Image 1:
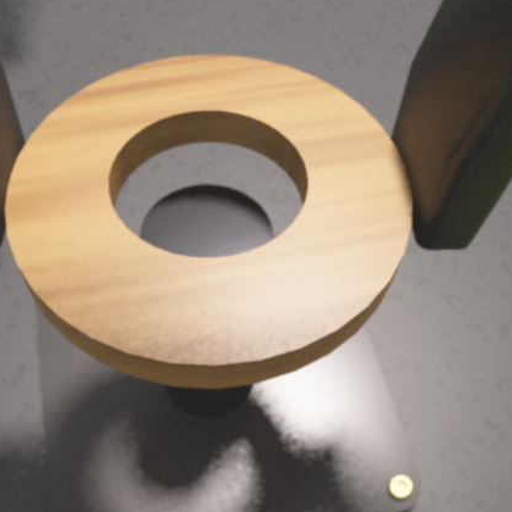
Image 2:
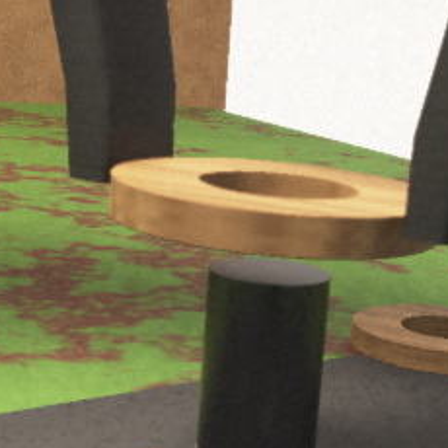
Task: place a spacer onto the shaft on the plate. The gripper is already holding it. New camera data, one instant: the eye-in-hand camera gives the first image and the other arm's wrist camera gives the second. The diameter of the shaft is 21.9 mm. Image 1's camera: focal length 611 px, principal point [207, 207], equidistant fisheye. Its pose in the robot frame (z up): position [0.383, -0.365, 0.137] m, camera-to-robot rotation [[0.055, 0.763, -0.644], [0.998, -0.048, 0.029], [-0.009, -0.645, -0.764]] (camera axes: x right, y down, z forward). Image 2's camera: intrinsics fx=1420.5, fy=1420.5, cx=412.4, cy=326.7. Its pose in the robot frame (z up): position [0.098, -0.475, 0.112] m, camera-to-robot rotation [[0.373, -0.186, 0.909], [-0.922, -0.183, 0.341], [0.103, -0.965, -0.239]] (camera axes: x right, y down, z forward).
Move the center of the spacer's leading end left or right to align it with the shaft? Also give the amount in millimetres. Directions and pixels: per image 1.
left, 0.4 mm
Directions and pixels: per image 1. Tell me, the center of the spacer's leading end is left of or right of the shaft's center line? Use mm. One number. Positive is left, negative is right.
-0.4
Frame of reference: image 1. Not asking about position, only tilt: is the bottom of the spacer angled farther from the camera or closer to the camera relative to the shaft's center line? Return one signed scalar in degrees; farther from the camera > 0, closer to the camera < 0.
0.0
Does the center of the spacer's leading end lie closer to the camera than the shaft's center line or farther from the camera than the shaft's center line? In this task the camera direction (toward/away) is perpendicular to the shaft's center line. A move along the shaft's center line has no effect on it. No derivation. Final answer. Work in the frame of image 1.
closer
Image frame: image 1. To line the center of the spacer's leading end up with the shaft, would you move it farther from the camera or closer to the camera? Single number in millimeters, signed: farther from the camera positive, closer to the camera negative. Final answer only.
1.5
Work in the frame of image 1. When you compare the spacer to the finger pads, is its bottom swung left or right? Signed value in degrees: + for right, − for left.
0.4
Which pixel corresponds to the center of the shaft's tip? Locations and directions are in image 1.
[206, 233]
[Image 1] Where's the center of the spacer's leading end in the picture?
[208, 208]
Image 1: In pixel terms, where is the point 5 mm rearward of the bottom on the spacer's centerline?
[208, 185]
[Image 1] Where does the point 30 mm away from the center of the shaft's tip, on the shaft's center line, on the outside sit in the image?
[204, 89]
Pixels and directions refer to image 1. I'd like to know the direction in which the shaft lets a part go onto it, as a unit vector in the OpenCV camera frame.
[0.01, 0.64, 0.76]
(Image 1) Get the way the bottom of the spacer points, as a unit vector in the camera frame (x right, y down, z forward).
[0.01, 0.64, 0.76]
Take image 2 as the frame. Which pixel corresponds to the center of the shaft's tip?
[270, 270]
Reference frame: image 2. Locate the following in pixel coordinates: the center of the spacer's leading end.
[276, 224]
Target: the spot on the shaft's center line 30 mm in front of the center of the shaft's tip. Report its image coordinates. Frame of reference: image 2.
[283, 102]
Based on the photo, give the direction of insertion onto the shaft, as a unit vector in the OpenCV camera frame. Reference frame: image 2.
[-0.10, 0.97, 0.24]
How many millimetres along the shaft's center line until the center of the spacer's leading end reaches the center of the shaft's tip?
8.3 mm
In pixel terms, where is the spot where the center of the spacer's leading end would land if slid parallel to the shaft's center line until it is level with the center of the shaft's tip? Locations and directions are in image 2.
[272, 269]
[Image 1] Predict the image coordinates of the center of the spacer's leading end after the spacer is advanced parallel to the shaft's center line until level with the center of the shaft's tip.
[209, 241]
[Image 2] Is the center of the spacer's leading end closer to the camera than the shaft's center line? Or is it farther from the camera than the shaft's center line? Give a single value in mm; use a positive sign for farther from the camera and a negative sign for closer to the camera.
1.5
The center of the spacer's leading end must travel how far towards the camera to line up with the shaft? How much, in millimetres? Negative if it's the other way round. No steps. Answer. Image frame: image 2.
1.5
